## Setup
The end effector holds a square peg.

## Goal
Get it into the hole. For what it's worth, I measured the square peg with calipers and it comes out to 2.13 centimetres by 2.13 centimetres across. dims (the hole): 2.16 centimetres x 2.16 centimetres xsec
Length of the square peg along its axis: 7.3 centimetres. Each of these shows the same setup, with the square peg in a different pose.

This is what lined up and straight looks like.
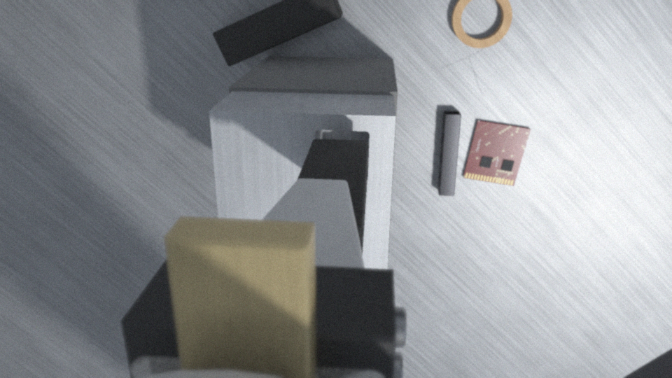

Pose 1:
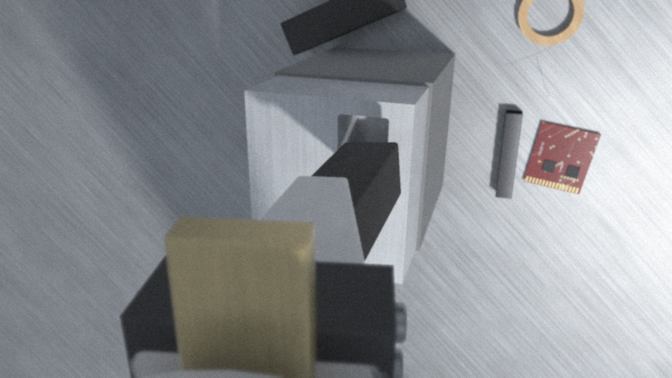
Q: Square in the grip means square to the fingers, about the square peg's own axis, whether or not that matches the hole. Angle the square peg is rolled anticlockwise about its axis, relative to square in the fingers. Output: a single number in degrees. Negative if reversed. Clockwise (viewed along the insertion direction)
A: 7
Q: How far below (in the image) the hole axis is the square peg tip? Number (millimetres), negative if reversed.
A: 4.0
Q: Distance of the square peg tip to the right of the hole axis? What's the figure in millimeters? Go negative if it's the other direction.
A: 9.4
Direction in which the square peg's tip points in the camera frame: [0.31, -0.37, 0.88]

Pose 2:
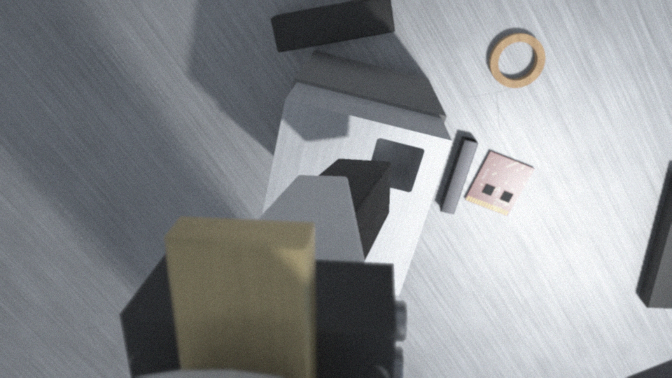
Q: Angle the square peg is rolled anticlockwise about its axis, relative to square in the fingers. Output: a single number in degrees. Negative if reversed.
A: 2
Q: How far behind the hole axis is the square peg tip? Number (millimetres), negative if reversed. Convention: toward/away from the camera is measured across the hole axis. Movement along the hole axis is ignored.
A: -3.7
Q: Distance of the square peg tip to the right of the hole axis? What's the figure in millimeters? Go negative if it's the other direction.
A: -13.1
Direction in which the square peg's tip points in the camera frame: [0.25, -0.26, 0.94]

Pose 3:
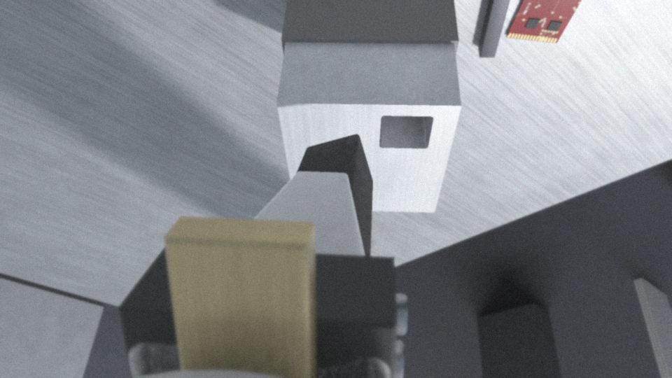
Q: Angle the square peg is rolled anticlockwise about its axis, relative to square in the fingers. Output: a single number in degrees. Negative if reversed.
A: 18
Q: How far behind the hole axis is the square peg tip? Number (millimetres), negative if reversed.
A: -11.5
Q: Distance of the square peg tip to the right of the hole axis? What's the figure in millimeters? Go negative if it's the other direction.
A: -26.3
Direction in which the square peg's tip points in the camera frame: [0.08, -0.39, 0.92]

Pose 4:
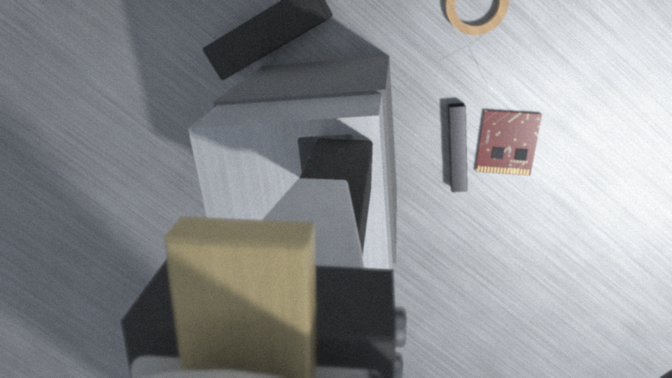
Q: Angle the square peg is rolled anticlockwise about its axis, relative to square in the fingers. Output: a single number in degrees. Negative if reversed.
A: 0
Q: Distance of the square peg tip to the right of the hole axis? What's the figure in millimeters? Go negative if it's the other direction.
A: 6.4
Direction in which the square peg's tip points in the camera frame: [0.11, -0.39, 0.92]

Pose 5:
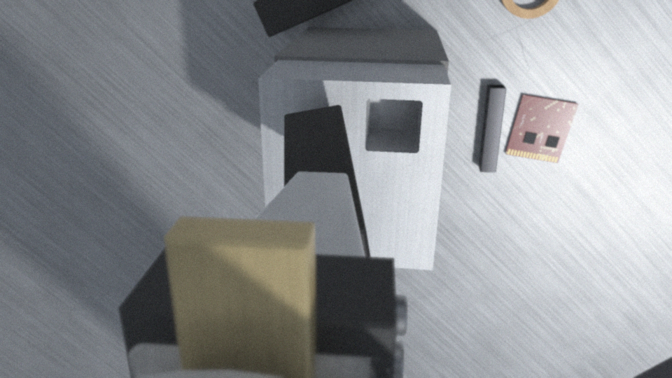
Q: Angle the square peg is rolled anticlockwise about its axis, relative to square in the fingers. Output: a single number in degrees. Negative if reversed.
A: 11
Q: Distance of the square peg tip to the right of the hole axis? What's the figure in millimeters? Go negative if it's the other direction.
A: -27.5
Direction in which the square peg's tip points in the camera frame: [-0.08, -0.57, 0.82]

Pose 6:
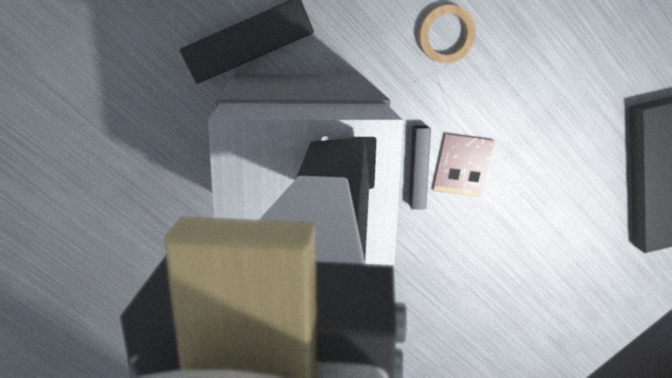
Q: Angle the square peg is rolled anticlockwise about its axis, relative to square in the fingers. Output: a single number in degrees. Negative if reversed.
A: 6
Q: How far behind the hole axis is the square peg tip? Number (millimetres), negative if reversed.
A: -1.7
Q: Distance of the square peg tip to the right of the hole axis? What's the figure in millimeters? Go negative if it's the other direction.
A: -3.3
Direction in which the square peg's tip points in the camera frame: [0.08, -0.39, 0.92]
